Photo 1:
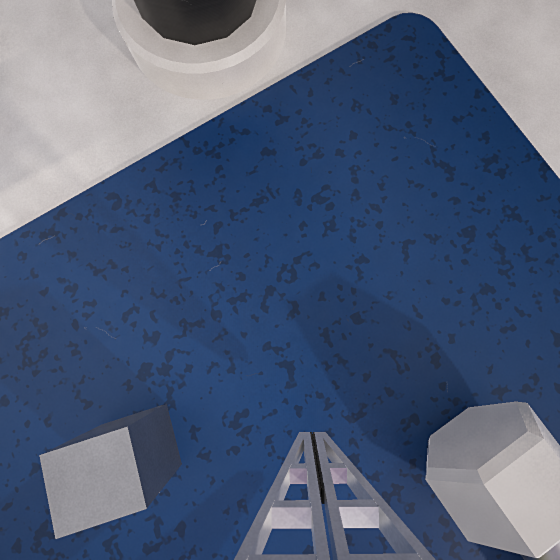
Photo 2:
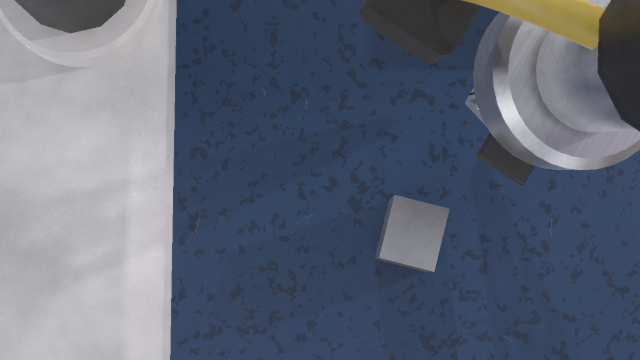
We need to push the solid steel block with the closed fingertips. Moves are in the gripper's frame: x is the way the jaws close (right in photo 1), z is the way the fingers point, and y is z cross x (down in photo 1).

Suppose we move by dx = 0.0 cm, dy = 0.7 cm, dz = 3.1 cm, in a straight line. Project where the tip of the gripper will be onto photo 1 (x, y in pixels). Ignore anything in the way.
(307, 418)

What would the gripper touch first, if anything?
The table

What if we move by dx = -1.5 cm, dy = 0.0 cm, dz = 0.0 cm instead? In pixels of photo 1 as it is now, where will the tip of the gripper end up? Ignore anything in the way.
(275, 438)
